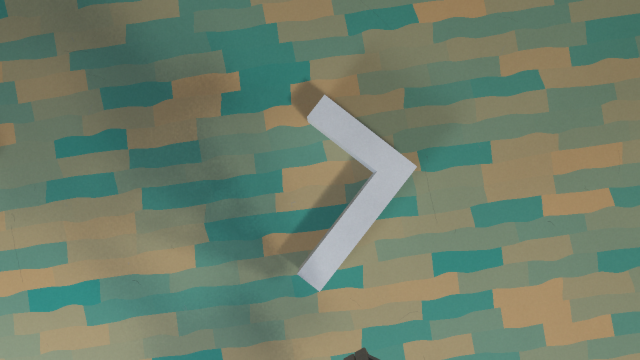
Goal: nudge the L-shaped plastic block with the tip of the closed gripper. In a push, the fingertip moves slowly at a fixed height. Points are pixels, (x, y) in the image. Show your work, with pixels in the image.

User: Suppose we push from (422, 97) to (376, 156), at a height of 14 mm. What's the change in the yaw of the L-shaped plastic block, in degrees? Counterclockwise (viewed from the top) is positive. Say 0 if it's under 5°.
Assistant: Center of mass: (353, 188)
Looking along the push, its line passes 1 mm right of the center of mass.
That leaves almost no lever to turn it.
Answer: 0
